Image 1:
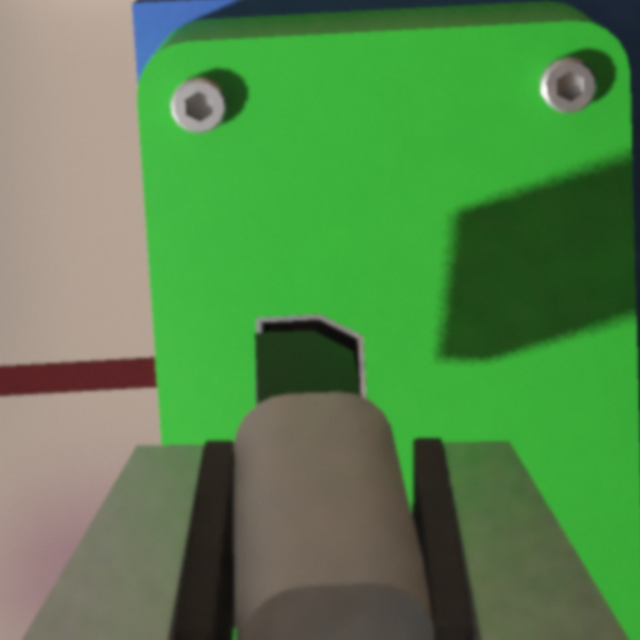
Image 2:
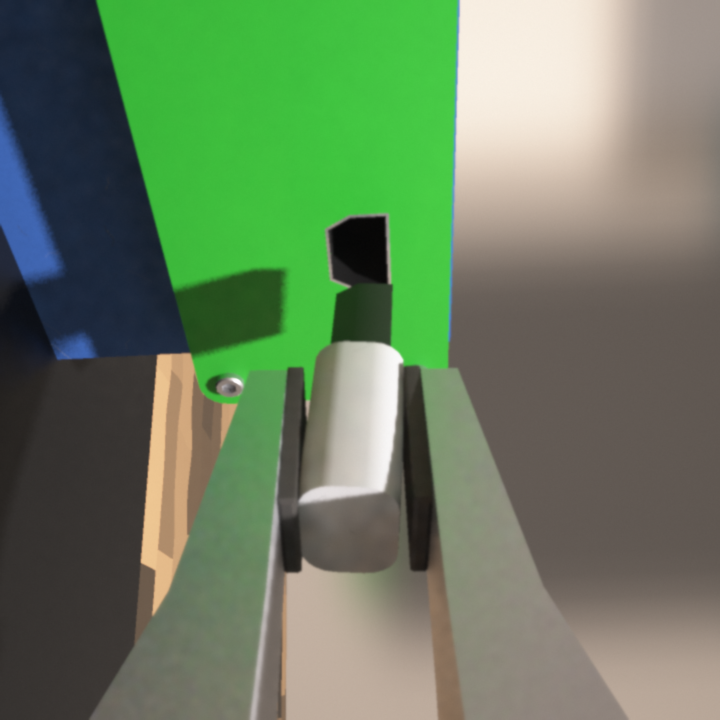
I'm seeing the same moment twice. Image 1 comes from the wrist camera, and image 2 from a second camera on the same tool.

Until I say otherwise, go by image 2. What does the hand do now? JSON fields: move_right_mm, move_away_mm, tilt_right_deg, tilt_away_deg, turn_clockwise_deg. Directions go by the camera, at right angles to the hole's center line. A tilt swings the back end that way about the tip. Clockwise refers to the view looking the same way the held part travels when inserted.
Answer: {"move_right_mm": -0.6, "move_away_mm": -3.3, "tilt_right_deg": 3, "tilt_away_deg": 4, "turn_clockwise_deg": -3}
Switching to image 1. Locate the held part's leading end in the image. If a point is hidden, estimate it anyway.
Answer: (304, 403)
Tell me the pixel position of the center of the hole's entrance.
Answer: (313, 391)
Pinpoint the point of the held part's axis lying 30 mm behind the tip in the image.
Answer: (328, 618)
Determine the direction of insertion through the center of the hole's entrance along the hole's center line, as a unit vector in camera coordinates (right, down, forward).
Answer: [-0.02, -0.13, 0.99]
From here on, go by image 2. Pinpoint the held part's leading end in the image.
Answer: (364, 318)
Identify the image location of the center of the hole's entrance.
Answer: (358, 253)
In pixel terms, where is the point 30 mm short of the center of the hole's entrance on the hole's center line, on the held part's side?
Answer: (361, 400)
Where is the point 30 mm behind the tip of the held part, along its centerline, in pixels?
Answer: (353, 474)
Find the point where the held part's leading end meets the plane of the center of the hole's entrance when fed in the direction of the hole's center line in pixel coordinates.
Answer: (363, 270)
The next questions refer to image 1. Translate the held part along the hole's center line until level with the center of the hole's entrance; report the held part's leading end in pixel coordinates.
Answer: (305, 356)
